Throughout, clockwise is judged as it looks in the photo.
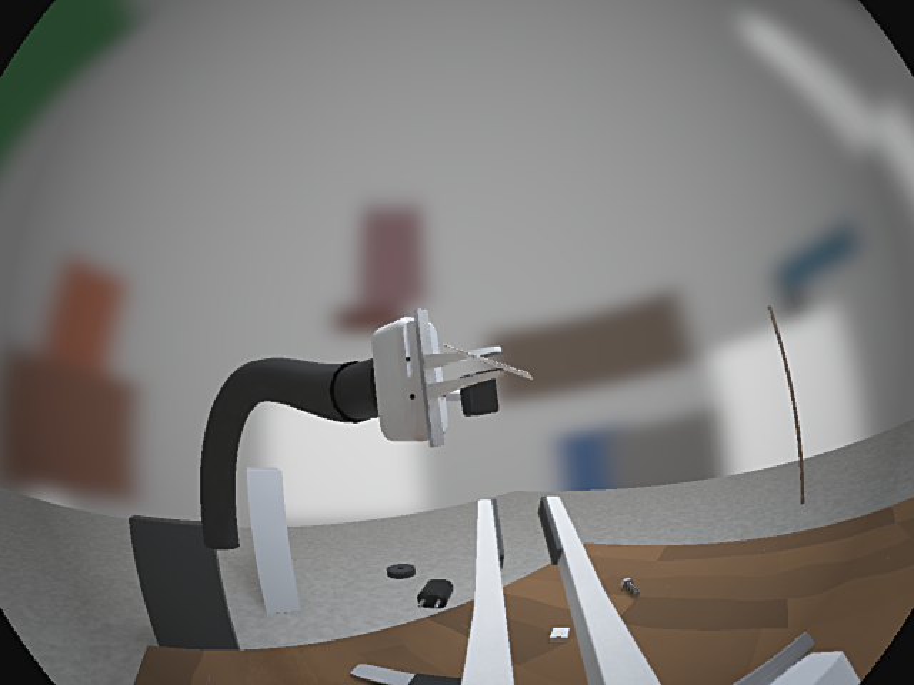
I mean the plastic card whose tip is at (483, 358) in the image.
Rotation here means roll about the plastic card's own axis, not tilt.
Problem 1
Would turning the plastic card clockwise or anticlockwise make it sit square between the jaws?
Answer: Anticlockwise
